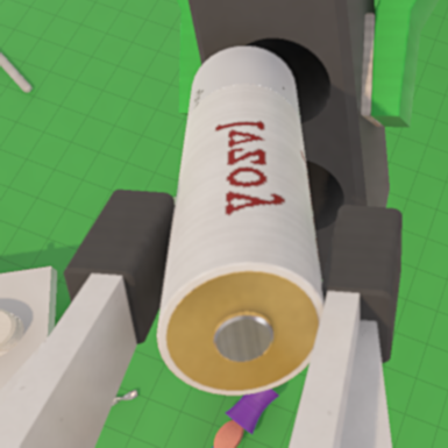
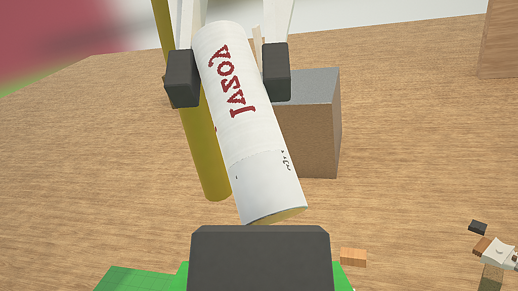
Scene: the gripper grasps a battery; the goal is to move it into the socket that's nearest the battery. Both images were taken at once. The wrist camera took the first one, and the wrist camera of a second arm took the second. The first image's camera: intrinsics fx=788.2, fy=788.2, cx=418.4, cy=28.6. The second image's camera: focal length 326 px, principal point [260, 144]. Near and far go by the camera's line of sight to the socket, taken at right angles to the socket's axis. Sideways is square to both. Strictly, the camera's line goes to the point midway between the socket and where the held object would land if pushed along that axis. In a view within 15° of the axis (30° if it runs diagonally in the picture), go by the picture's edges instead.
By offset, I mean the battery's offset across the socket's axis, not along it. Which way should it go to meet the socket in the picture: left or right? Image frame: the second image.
Left
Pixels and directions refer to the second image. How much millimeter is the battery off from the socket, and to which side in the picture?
6 mm to the right
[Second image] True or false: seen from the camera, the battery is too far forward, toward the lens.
True
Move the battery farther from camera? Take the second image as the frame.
Yes
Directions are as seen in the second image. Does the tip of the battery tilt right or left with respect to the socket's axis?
Right
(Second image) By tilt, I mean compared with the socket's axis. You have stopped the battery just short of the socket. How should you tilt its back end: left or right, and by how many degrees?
Right, 17°
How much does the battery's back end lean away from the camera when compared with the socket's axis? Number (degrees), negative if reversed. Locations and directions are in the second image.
-7
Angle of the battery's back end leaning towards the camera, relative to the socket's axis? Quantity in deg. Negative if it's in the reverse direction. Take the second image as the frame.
7
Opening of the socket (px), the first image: [280, 82]
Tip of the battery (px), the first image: [244, 92]
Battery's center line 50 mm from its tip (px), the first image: [244, 237]
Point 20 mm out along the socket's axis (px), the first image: [254, 138]
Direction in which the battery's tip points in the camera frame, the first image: [-0.20, -0.36, 0.91]
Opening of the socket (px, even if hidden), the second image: [257, 242]
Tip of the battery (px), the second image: [276, 218]
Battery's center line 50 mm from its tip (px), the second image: [232, 83]
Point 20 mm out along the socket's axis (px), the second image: [257, 180]
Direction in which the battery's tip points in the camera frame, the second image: [0.30, 0.89, -0.35]
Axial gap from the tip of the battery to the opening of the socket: 7 mm
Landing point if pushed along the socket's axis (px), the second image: [276, 241]
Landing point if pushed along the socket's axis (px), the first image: [253, 75]
